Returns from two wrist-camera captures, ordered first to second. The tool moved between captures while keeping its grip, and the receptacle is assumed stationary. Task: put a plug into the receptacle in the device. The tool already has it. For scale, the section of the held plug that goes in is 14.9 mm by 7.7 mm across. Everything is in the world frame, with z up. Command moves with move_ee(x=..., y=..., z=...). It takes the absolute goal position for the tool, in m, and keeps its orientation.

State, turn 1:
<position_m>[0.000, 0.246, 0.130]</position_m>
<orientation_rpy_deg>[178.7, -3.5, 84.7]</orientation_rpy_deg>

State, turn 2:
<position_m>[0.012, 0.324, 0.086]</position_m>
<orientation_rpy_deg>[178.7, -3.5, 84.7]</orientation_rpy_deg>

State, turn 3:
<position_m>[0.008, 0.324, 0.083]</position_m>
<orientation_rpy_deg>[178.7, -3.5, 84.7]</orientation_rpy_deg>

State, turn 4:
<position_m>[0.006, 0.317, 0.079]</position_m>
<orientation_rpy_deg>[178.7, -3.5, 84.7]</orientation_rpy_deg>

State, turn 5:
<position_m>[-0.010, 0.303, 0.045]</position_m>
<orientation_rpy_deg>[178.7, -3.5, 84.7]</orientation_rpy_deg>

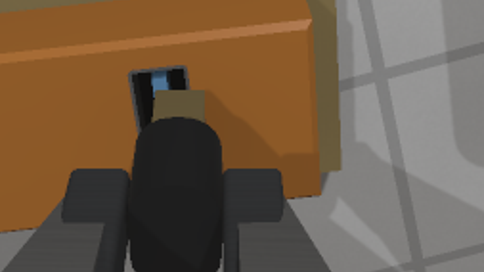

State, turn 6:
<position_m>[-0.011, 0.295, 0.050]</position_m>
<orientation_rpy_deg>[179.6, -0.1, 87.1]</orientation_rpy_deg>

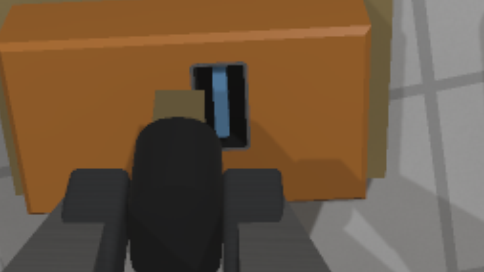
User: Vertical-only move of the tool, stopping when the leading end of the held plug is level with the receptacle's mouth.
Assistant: move_ee(x=-0.011, y=0.295, z=0.044)
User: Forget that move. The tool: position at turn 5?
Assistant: [-0.010, 0.303, 0.045]
